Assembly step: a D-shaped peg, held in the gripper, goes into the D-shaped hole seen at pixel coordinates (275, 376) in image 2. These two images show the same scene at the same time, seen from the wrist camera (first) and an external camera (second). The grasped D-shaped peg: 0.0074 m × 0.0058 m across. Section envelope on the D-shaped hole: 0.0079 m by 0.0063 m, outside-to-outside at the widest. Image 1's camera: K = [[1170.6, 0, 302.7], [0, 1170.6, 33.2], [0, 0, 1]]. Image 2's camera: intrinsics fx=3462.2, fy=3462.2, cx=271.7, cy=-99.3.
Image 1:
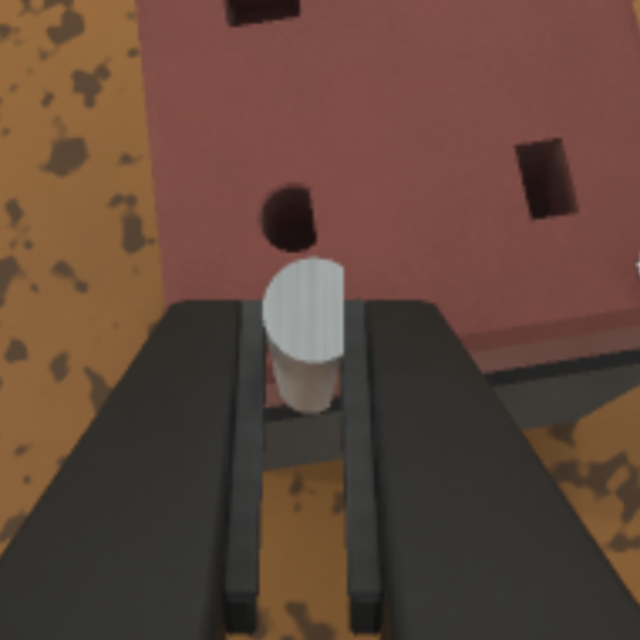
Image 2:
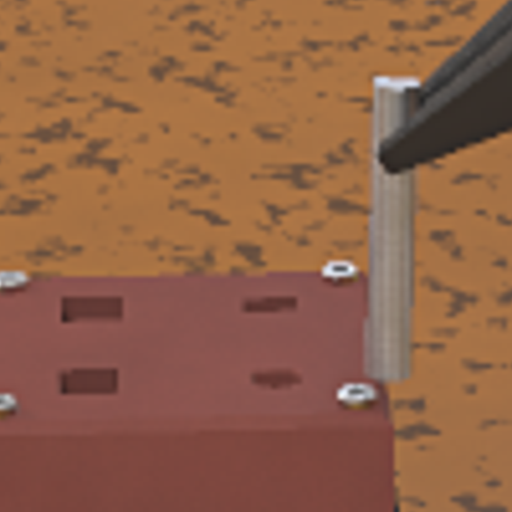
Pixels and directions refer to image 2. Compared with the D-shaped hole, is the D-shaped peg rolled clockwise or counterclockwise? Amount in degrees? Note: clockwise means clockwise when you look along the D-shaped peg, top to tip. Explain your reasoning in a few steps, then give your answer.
Across its tip, its midline runs from (366, 372) to (411, 375)
Matched to the D-shaped hole, that would run from (366, 373) to (411, 373)
So it's rolled about 8° clockwise
Final answer: Clockwise, 8°

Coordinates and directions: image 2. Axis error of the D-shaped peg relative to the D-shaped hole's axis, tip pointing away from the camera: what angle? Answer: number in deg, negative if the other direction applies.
-3

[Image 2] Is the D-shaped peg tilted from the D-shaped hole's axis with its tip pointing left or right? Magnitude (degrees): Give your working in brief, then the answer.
Tip at (388, 373)
30 mm back along its center line: (393, 196)
If it were straight, that would be at (388, 199)
The difference has a component of 5.3 px right
At about 6.28 px/mm, that's 5.3 / 6.28 = 0.8 mm
Its top leans asin(0.8 / 30) = 2° that way, so its tip points left
Final answer: Left, 2°
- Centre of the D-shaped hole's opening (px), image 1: (293, 218)
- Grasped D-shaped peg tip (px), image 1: (310, 378)
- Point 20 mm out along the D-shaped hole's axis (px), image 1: (281, 169)
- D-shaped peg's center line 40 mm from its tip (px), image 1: (313, 327)
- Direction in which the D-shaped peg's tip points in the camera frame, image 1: [0.00, 0.37, 0.93]
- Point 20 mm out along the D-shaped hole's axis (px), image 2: (274, 261)
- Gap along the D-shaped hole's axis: 0.3 mm
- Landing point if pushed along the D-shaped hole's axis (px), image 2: (388, 375)
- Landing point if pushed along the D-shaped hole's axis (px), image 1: (310, 378)

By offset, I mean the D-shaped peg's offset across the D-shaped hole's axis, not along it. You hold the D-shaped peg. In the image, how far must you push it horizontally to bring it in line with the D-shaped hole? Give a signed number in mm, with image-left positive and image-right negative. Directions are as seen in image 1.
+1.9 mm

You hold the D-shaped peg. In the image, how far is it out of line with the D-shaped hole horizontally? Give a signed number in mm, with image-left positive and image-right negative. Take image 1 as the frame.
-1.9 mm
